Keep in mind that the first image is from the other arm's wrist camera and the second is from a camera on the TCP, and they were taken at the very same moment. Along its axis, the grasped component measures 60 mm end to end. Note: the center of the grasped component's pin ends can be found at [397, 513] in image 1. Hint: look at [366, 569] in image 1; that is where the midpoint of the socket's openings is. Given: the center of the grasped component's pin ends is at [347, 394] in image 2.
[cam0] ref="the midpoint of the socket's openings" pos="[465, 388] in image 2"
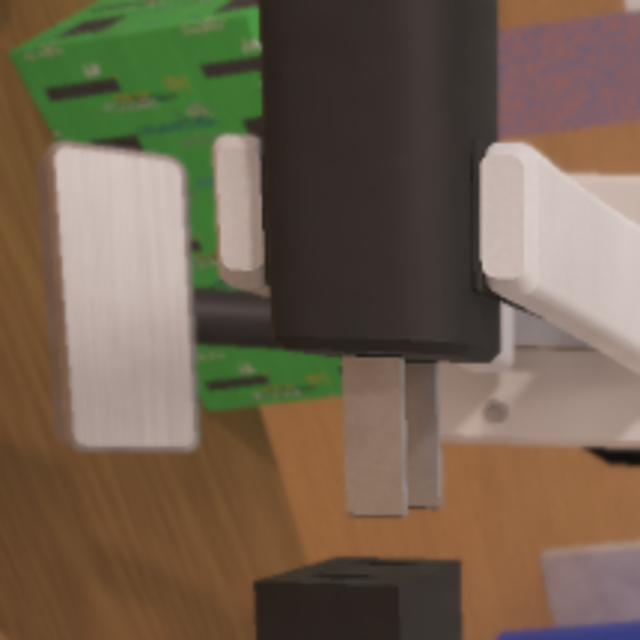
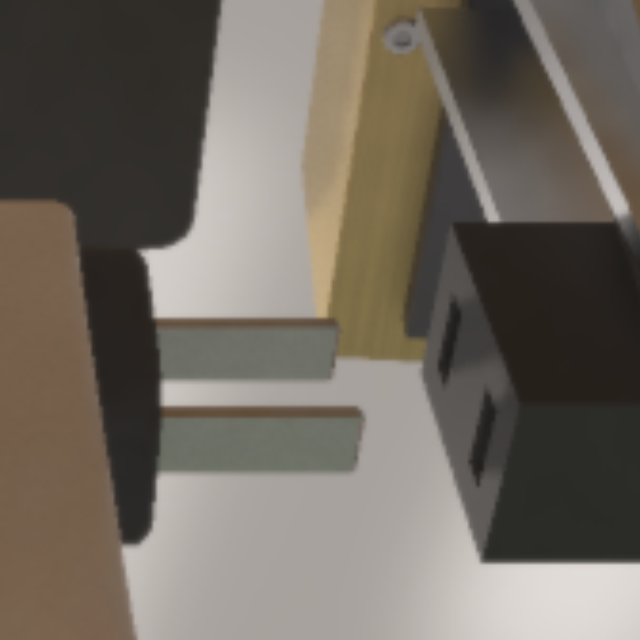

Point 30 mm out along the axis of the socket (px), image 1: [359, 323]
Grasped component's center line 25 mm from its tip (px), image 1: [391, 294]
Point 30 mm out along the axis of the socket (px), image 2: [108, 388]
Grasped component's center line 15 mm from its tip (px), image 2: [180, 394]
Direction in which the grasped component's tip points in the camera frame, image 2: [1.00, 0.00, 0.00]
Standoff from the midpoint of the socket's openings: 8 mm
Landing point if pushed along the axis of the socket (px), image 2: [434, 394]
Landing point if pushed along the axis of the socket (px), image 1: [398, 579]

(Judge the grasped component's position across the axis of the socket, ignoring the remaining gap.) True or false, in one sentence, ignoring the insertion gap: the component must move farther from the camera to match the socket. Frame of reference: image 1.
True, it must move farther from the camera.

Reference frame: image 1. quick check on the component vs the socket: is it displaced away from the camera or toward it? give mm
toward the camera, 9 mm

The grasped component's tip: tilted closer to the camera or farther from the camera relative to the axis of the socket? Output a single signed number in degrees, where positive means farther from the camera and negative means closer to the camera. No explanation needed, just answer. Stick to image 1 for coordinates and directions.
0

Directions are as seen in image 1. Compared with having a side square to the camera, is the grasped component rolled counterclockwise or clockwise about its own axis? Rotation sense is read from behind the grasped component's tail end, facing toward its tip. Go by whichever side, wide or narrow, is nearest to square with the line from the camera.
Clockwise

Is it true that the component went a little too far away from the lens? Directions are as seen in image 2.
Yes

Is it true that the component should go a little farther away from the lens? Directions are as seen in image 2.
No
